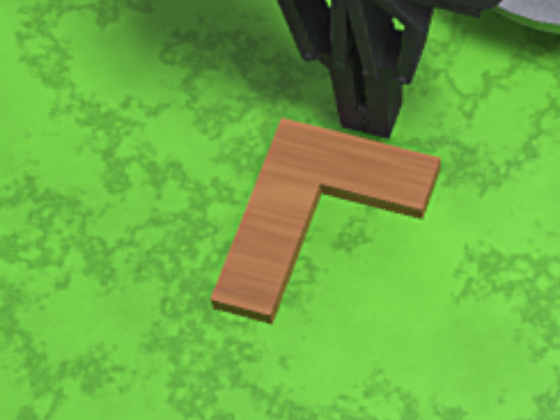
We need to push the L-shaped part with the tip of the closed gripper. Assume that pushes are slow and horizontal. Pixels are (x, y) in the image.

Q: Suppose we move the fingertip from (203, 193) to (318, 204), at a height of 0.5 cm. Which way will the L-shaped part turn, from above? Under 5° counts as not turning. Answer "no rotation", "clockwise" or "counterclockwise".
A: no rotation
